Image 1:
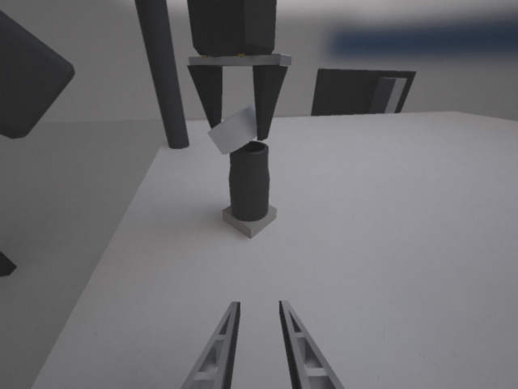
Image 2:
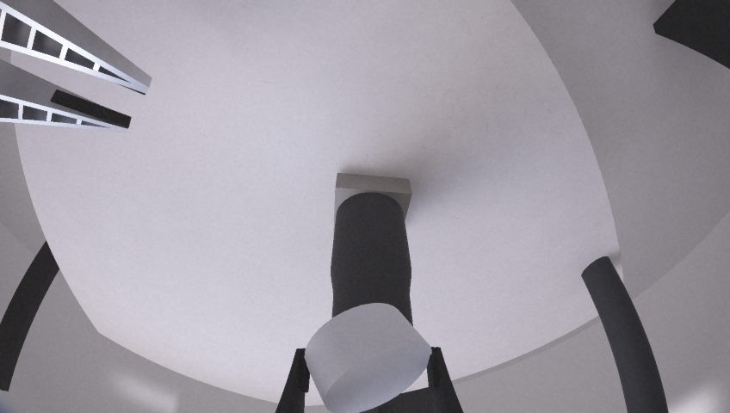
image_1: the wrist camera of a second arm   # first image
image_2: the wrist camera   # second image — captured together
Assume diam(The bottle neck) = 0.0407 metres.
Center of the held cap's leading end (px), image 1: (242, 140)
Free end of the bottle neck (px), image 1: (248, 146)
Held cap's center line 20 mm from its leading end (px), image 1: (230, 120)
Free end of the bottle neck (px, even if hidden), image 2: (372, 332)
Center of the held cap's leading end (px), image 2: (356, 343)
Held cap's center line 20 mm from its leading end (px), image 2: (379, 379)
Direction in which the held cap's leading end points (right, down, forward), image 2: [-0.45, -0.37, 0.81]
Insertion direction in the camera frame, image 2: [0.00, -0.66, 0.75]
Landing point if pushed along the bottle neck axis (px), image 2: (356, 317)
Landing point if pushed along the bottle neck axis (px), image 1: (243, 153)
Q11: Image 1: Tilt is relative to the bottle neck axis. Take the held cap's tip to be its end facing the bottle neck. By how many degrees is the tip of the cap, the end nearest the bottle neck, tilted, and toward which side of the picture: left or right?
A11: 31° to the right
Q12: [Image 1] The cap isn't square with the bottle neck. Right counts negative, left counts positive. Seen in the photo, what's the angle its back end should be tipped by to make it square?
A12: -31°
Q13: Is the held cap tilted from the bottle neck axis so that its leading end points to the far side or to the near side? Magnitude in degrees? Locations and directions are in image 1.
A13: Near side, 5 degrees
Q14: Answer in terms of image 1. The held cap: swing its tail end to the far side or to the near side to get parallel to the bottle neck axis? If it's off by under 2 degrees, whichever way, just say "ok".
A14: Near side
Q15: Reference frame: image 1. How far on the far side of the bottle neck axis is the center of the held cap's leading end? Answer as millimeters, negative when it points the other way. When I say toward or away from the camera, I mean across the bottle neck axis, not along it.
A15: -19
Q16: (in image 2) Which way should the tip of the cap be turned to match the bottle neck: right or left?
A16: Right
